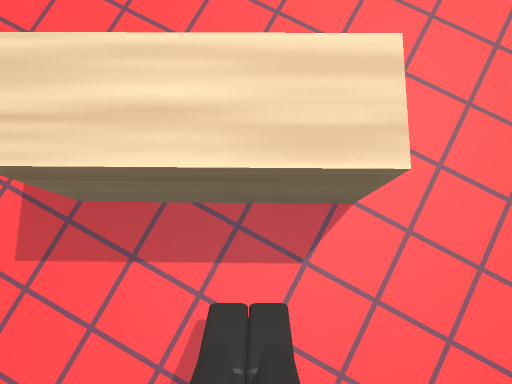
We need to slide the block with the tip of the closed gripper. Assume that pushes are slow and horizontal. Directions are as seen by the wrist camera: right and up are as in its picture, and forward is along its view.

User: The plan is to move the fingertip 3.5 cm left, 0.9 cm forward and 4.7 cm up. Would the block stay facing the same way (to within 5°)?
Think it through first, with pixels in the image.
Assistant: The push goes from [248, 321] to [111, 121].
In the image, it goes mostly up.
The center of mass is at [207, 134]. Projected to the push's height, it's at [212, 146].
The push's line passes left of the center of mass.
Pushing up, left of the center of mass, turns it clockwise.
Answer: No
